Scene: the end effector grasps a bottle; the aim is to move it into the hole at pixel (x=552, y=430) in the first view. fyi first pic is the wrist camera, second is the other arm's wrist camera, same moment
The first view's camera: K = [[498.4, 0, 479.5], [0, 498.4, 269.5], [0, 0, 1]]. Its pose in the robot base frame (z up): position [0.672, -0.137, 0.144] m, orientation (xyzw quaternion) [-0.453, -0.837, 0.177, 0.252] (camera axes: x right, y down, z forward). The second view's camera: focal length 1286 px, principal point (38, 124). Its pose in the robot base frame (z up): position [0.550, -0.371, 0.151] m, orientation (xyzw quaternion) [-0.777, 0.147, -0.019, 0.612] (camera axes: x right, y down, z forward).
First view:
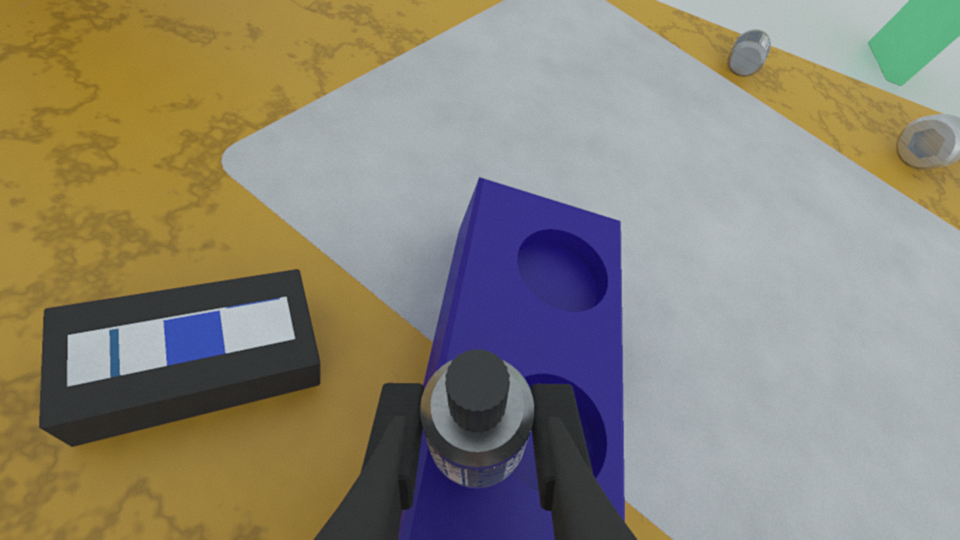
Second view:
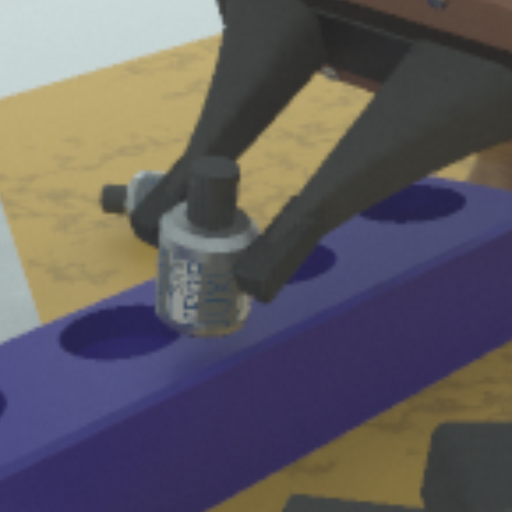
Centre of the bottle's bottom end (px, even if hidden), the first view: (477, 439)
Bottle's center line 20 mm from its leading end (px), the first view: (477, 411)
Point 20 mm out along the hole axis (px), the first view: (588, 405)
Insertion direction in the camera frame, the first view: [-0.26, 0.53, 0.81]
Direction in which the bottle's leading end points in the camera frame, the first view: [-0.01, 0.55, 0.84]
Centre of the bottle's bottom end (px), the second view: (201, 316)
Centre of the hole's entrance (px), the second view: (121, 331)
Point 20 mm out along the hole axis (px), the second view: (109, 248)
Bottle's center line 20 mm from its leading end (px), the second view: (208, 236)
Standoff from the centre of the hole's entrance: 5.9 mm
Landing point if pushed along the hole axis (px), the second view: (204, 341)
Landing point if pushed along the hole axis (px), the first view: (470, 445)
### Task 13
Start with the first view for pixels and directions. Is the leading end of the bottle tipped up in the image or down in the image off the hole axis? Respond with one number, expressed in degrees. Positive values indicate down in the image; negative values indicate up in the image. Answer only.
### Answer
0
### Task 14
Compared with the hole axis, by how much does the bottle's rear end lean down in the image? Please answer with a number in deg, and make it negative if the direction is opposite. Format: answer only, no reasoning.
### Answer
0
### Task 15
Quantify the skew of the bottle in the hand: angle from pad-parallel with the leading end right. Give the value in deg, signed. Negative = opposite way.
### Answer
0
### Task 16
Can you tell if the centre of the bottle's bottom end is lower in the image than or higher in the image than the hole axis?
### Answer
Lower
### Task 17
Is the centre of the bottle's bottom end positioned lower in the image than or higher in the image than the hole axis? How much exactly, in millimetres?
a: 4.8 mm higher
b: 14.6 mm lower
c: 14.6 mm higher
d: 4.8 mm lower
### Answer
d
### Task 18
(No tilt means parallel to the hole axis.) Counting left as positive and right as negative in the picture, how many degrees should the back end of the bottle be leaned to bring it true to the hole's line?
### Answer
-15°
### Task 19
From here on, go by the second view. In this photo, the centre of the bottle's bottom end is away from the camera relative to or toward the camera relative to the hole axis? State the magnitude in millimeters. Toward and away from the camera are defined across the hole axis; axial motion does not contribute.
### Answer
10.9 mm toward
